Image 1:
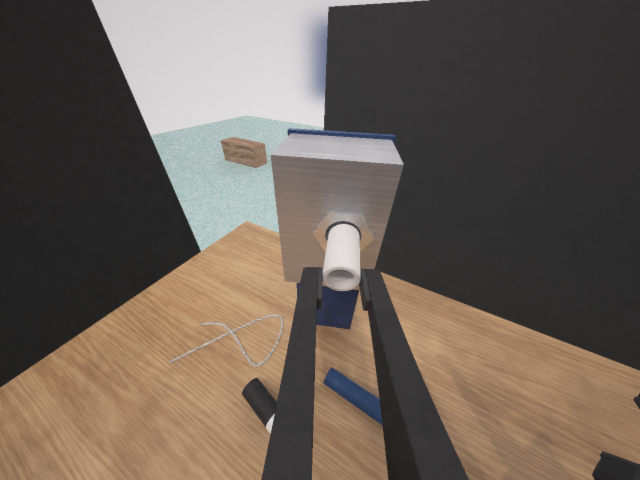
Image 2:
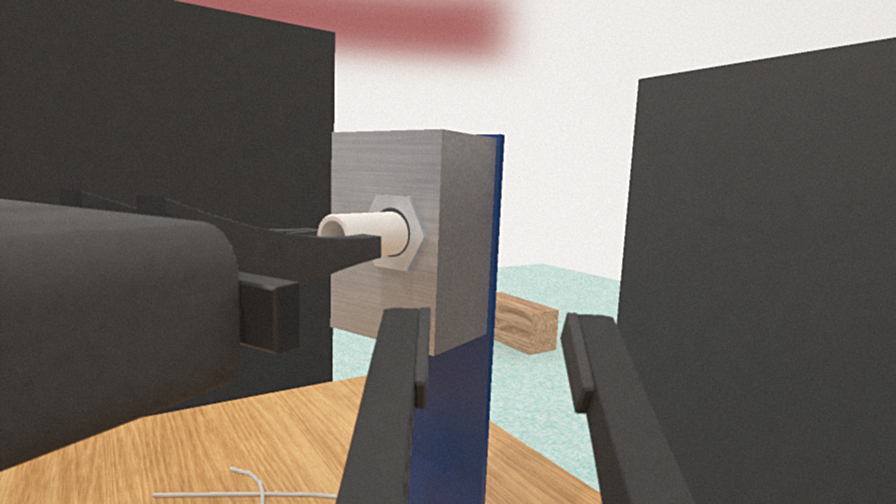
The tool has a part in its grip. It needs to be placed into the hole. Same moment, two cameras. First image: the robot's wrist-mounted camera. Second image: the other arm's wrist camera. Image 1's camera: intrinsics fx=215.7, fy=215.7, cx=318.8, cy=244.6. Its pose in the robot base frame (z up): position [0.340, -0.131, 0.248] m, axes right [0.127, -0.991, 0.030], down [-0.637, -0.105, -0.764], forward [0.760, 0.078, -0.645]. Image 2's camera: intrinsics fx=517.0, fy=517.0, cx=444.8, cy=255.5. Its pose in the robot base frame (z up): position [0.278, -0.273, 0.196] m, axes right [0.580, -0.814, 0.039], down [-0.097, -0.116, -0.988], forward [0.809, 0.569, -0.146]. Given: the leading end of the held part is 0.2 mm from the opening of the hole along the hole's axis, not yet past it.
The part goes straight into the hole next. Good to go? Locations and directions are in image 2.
Yes. It's lined up and straight, so guide it straight in.
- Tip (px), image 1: (343, 236)
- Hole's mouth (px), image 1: (343, 236)
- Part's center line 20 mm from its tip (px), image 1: (342, 261)
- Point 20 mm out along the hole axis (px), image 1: (341, 260)
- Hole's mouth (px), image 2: (390, 232)
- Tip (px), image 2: (391, 233)
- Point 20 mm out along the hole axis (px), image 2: (355, 235)
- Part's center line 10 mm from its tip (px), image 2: (374, 234)
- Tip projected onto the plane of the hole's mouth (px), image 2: (391, 233)
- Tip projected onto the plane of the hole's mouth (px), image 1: (343, 236)
